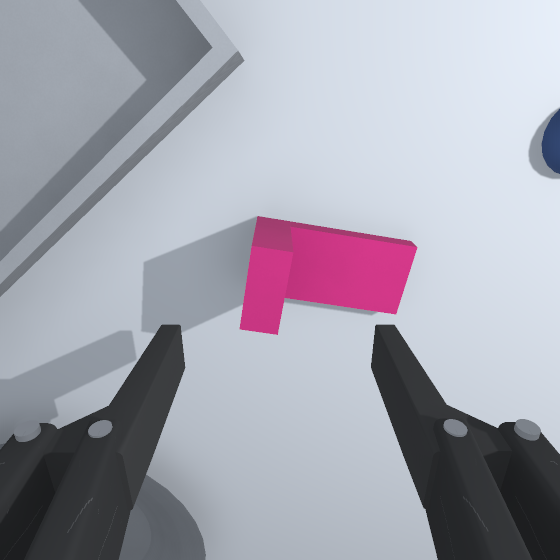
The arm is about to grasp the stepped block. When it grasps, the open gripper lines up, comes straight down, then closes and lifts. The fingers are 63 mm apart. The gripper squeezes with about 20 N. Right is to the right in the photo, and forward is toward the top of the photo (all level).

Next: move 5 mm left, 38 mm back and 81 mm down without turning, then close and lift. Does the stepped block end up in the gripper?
No.

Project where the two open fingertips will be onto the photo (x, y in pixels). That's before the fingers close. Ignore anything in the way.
(212, 326) and (325, 325)

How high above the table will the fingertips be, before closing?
19 mm

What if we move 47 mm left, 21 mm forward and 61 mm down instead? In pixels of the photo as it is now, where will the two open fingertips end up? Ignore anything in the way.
(104, 233) and (243, 233)

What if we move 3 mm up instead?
(180, 352) and (375, 352)

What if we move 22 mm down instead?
(195, 315) and (360, 315)

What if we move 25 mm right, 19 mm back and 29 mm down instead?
(261, 347) and (411, 347)

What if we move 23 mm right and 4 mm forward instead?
(253, 336) and (445, 336)

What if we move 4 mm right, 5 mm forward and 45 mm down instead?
(214, 279) and (359, 279)

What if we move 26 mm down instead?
(197, 310) and (358, 310)
